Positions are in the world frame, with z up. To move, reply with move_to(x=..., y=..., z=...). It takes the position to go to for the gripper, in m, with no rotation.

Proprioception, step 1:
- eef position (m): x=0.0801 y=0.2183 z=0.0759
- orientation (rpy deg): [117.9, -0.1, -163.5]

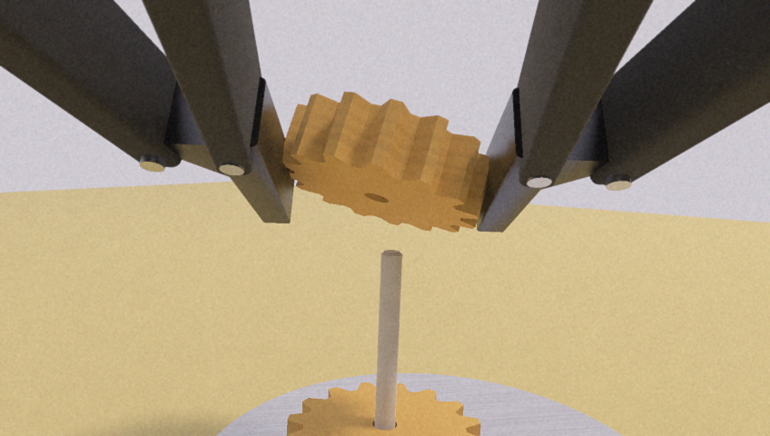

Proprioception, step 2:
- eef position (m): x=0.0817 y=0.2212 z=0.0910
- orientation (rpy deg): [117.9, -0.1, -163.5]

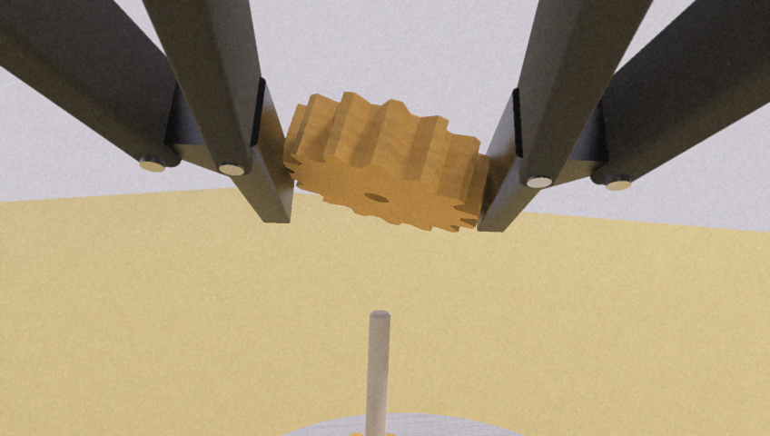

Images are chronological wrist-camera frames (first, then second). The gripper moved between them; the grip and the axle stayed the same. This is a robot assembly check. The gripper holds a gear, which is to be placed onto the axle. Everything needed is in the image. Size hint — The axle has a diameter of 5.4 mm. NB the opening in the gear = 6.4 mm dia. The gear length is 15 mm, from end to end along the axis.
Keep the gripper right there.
move_to(x=0.0817, y=0.2212, z=0.0910)
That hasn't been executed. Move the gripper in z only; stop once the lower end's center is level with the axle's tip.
move_to(x=0.0817, y=0.2212, z=0.0627)
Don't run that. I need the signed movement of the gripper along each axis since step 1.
x=0.0016 y=0.0029 z=0.0151
